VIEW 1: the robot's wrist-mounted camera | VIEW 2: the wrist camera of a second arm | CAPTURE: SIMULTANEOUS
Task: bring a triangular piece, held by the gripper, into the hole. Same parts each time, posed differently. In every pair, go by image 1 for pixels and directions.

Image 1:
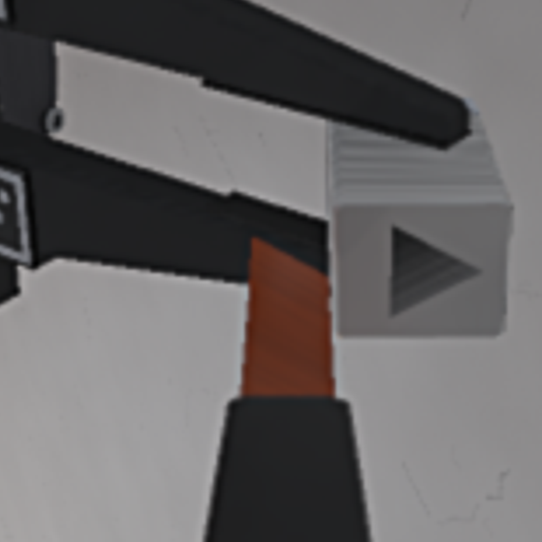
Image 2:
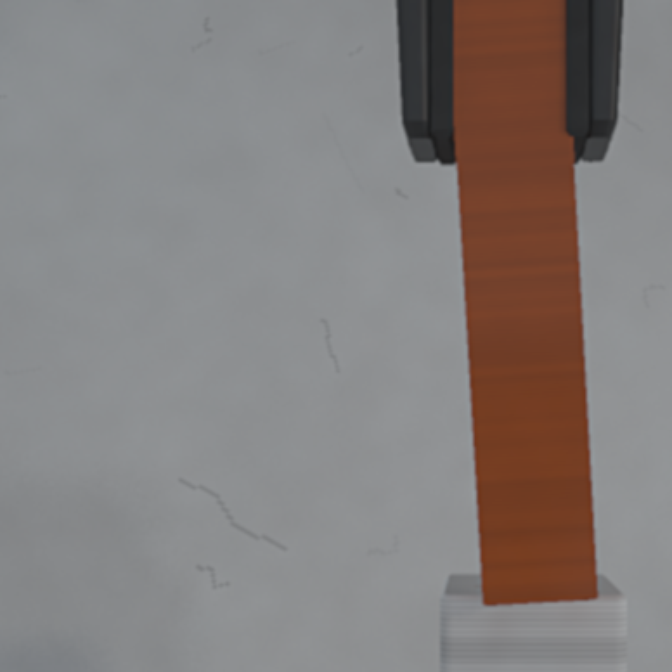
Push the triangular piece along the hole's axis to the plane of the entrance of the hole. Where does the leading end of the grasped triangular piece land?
(278,274)

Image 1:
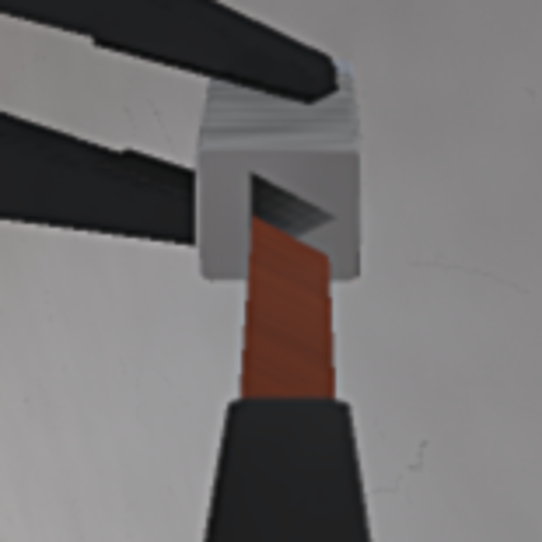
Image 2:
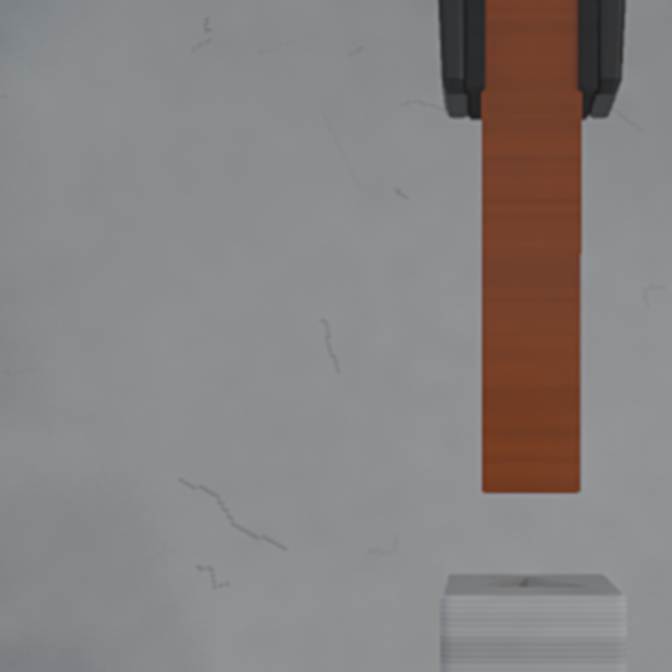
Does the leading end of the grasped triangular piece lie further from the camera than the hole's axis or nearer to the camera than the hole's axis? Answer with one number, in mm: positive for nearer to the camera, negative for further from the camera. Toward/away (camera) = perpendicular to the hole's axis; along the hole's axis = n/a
0.0
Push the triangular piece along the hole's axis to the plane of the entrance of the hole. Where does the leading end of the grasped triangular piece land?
(278,217)

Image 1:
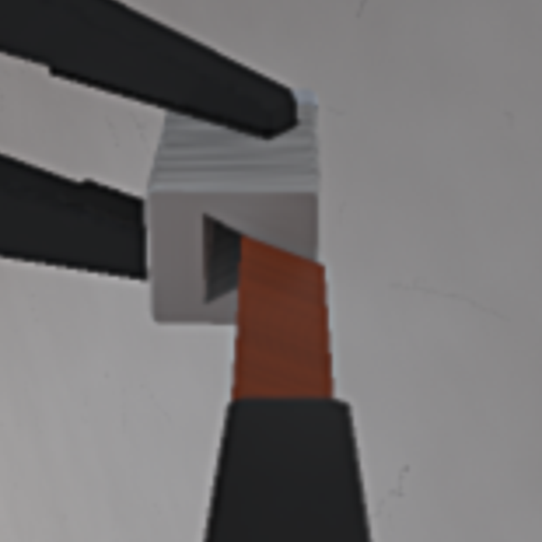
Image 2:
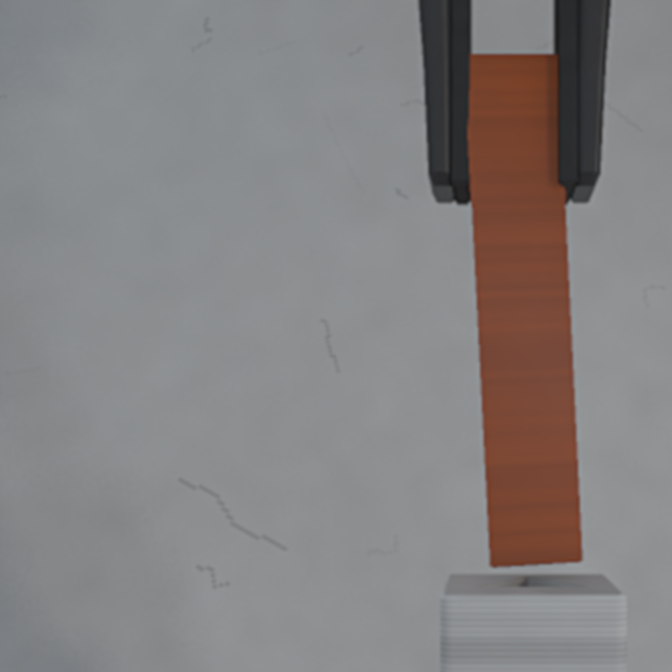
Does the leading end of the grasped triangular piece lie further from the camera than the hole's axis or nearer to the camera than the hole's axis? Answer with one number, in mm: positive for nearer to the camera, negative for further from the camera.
-0.1
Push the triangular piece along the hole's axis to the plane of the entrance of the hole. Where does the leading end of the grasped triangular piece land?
(274,263)

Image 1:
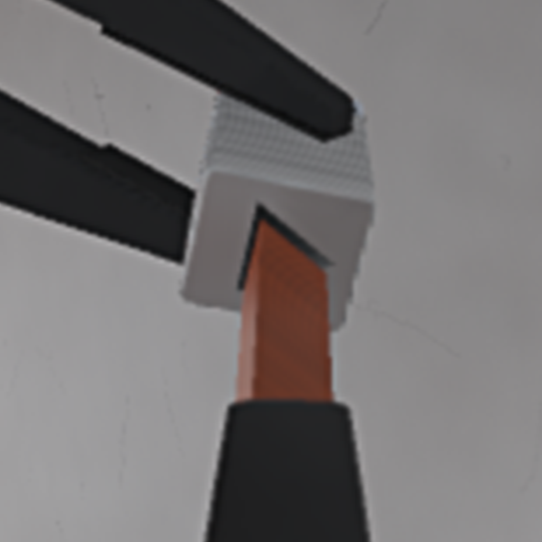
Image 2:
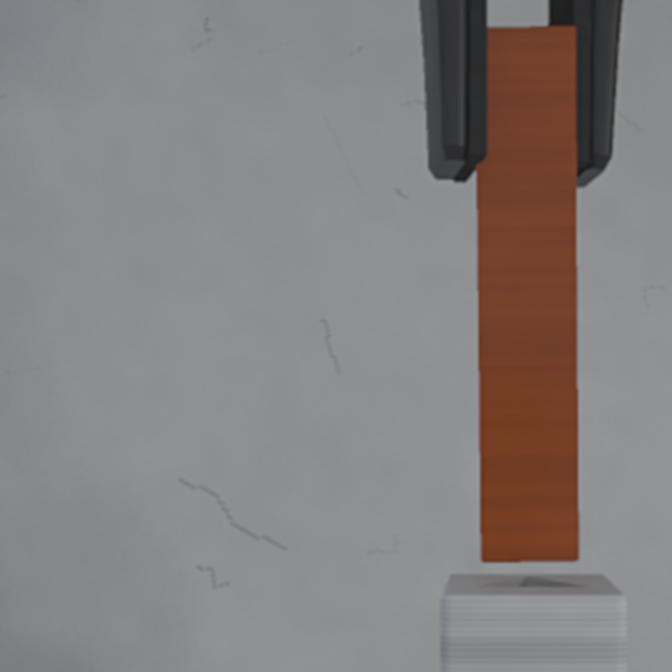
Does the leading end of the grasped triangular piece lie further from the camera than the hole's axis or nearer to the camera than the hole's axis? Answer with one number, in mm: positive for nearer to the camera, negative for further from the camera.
0.1
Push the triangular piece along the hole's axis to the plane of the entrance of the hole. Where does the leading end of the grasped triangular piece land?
(277,252)
